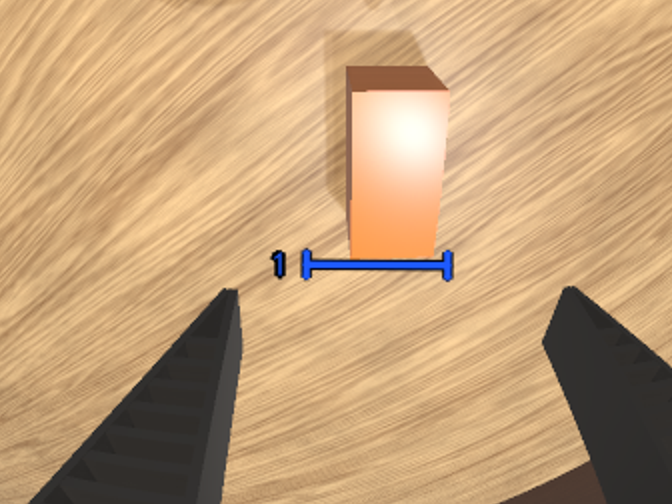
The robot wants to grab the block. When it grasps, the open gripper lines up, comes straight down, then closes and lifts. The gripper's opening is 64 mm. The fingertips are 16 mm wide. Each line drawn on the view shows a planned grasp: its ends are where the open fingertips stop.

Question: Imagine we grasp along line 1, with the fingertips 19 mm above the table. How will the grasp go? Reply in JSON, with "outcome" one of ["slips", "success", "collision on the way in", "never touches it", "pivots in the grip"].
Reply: {"outcome": "never touches it"}
